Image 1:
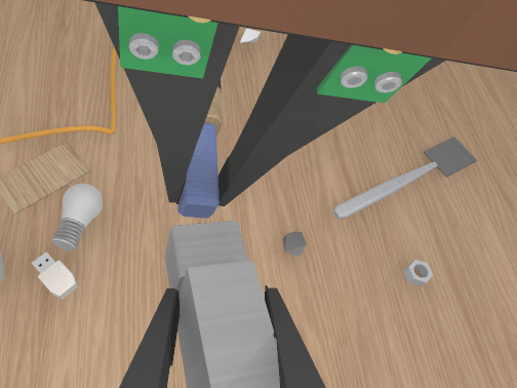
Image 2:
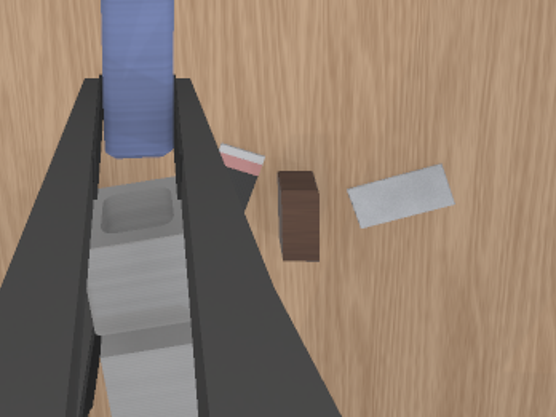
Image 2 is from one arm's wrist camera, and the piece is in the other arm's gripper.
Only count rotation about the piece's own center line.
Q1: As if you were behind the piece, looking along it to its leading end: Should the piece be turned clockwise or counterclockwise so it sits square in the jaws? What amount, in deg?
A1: 12° counterclockwise
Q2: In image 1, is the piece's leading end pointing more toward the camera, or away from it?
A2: away
